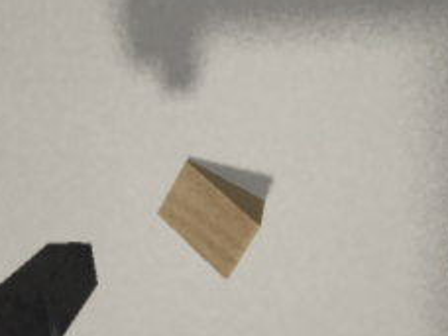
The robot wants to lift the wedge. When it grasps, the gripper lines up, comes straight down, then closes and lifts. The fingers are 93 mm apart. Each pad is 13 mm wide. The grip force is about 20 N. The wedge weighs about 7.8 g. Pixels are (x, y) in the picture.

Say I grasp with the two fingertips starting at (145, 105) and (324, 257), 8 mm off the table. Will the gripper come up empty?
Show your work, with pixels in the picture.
Way in: clear.
The fingers overlap it by 16 mm from their tips.
They meet a corner or a slope.
That's too steep for friction to hold.
Answer: Yes.
